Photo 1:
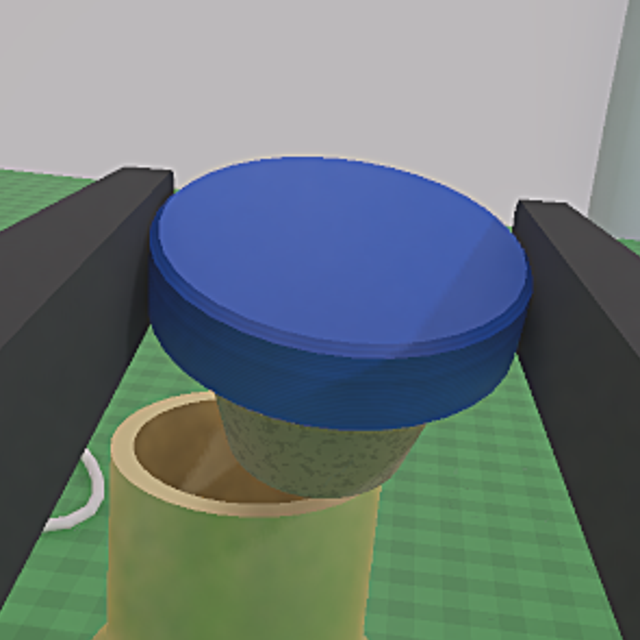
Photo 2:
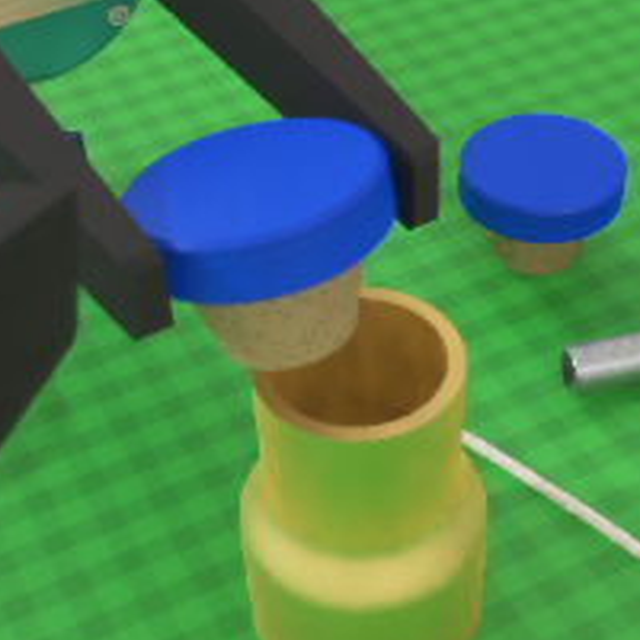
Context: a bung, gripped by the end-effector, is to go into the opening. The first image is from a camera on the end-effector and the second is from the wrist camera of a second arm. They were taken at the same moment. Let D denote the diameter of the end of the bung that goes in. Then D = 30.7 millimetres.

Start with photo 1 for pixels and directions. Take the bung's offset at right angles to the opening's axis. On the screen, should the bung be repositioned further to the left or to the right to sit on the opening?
It should be repositioned further to the left.
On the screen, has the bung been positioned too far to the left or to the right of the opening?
It has been positioned too far to the right.
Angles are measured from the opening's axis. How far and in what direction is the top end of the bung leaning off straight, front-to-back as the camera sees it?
14.6° toward the camera
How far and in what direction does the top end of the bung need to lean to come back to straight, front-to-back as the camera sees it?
14.6° away from the camera
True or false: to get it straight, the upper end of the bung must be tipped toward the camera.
False
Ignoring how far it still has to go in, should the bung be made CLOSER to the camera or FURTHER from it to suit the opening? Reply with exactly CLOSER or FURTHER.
FURTHER
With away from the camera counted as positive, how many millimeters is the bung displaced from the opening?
-7.2 mm
